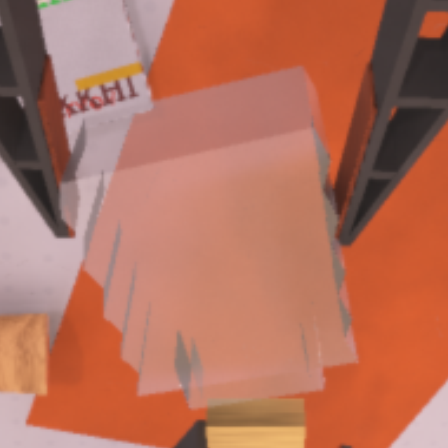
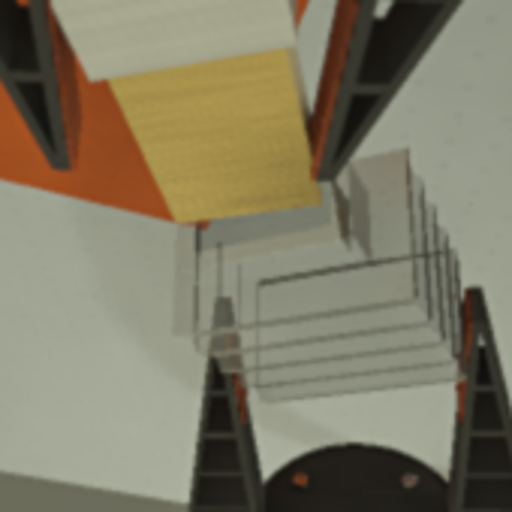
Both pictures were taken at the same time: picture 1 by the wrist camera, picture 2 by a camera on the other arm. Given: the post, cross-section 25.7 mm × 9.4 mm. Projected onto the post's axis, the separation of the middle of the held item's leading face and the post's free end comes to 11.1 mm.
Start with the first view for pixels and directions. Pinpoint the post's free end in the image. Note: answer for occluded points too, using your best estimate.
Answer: (255, 412)

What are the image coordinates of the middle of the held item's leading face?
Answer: (255, 376)

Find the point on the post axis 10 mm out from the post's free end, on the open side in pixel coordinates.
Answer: (255, 388)

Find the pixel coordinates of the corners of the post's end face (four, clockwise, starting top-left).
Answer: (207, 398), (303, 398), (305, 427), (206, 426)

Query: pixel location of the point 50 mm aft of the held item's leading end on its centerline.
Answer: (208, 204)

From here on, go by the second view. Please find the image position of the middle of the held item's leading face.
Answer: (260, 213)

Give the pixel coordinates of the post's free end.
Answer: (247, 191)

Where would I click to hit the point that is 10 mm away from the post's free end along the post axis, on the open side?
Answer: (258, 223)

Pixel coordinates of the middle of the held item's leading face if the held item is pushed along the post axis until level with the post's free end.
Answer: (248, 177)

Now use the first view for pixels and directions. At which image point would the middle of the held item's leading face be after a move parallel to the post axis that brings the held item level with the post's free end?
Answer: (255, 403)

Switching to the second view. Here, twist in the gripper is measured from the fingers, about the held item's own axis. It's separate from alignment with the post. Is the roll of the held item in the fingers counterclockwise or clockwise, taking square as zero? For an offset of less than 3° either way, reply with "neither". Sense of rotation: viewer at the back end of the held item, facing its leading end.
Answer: neither

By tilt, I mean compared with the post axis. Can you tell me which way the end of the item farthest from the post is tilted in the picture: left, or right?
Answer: Right

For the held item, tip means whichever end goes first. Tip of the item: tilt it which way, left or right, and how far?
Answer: 12.2° to the right

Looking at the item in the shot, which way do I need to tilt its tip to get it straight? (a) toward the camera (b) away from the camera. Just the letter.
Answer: b

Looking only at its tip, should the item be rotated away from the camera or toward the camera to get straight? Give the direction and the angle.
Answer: Away from the camera, 2.2°

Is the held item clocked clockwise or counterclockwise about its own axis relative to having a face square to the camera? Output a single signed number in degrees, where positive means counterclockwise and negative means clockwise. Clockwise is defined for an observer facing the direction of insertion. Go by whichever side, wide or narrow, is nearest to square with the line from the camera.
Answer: +33.8

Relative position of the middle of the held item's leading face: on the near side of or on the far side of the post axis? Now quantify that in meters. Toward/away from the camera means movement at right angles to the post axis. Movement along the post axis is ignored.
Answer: far side, 0.0029 m
